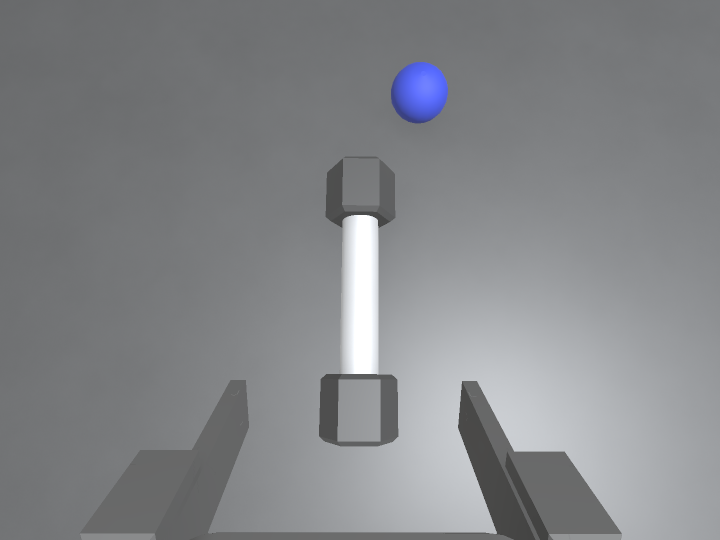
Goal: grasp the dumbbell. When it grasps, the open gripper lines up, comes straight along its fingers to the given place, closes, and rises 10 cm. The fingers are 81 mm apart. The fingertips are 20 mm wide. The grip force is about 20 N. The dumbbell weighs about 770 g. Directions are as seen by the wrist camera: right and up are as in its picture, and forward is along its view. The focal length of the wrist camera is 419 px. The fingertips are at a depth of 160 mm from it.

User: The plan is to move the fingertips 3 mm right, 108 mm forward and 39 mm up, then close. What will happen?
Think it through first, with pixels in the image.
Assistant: Open fingertips: (297, 289) and (423, 290)
Their height above the table: 23 mm
Way in: clear.
The fingers overlap it by 16 mm from their tips.
Width at the pads: 23 mm
Once gripped, the pads press on it head-on.
Weight: about 770 g
Center of mass: (359, 294)
The pads can hold that.
Answer: It's held firmly, and lifts cleanly.

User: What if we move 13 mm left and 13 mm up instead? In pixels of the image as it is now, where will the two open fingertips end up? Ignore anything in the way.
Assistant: (214, 369) and (426, 370)

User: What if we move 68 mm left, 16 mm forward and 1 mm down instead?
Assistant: (95, 392) and (288, 393)

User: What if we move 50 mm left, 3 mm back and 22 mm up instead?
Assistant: (113, 347) and (329, 348)

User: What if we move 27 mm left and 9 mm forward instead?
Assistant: (186, 395) and (387, 396)

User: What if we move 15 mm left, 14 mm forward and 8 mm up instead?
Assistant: (219, 373) and (415, 374)

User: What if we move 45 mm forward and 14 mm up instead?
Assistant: (272, 344) and (438, 345)

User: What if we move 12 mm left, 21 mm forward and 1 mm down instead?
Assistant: (233, 388) and (420, 389)

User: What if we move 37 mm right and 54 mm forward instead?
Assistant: (347, 369) and (506, 370)
